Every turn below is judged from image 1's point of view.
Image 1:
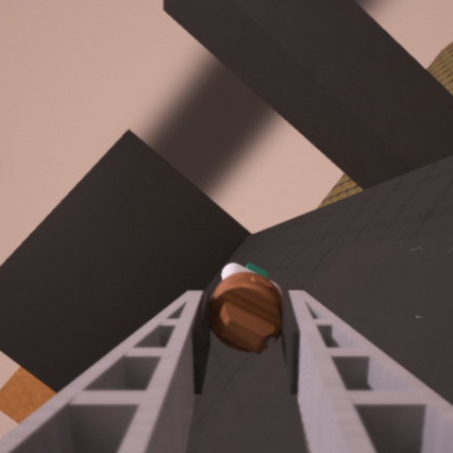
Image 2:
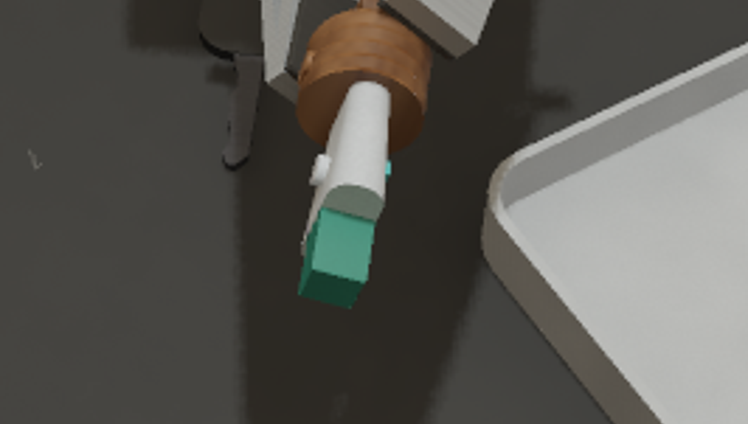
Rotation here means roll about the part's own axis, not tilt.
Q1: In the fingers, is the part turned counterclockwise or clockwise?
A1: Clockwise

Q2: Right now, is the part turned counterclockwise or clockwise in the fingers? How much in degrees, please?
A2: 27 degrees clockwise
